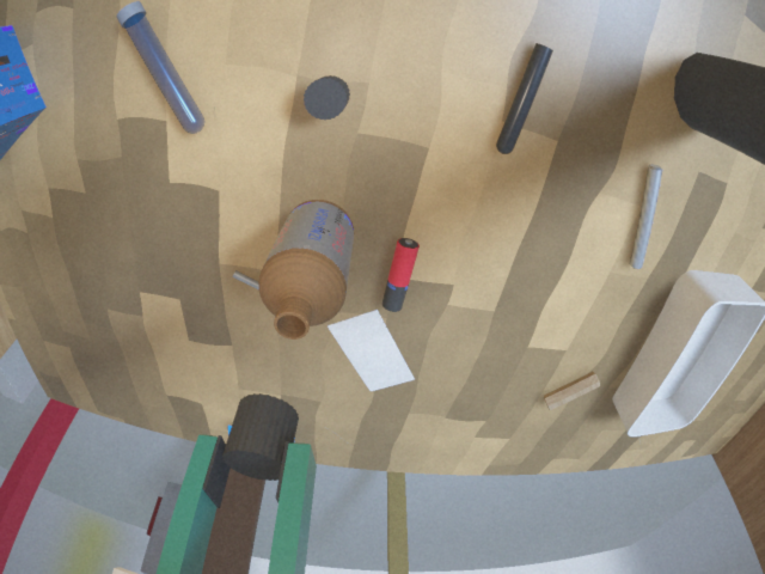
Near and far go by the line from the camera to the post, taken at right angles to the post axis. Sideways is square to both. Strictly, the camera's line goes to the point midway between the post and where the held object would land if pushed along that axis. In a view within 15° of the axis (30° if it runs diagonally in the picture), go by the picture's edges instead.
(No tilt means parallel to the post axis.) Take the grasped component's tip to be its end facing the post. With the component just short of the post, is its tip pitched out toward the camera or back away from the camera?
Out toward the camera
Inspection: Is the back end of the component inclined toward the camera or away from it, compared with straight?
The back end is inclined 4° away from the camera.
